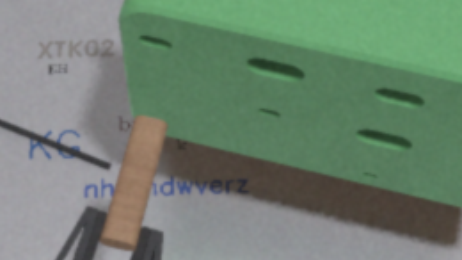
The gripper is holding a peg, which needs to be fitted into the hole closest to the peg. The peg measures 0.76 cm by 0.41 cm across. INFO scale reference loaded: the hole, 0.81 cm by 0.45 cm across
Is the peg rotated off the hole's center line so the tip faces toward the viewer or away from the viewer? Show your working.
If it were straight, the peg would be seen about 66° from end-on
It's seen about 58° from end-on
Its rear end leans 66 - 58 = 8° toward the viewer, so its tip points away from the viewer
Answer: away

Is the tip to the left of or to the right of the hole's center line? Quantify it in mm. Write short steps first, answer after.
Tip at (151, 122), hole at (155, 42)
Gap along the axis ≈ 20.9 mm
Pushed straight in, it lands at (176, 43)
Its miss has a component of 19.9 px to the right
Scale that way ≈ 4.3 px/mm
Offset = 19.9 / 4.3 = 4.6 mm
Answer: 4.6 mm right

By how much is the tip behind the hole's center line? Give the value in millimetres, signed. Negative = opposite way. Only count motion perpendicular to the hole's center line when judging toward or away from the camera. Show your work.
Tip at (151, 122), hole at (155, 42)
Gap along the axis ≈ 20.9 mm
Pushed straight in, it lands at (176, 43)
Its miss has a component of 5.5 px toward the viewer
Scale that way ≈ 2.04 px/mm
Offset = 5.5 / 2.04 = 2.7 mm
Answer: -2.7

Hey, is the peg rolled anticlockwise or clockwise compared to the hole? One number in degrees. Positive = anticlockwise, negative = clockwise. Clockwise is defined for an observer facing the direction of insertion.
-4

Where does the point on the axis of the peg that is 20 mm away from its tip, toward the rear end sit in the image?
(129, 200)

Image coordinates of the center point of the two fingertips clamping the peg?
(124, 221)

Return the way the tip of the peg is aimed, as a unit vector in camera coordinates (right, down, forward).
[0.22, -0.79, 0.58]
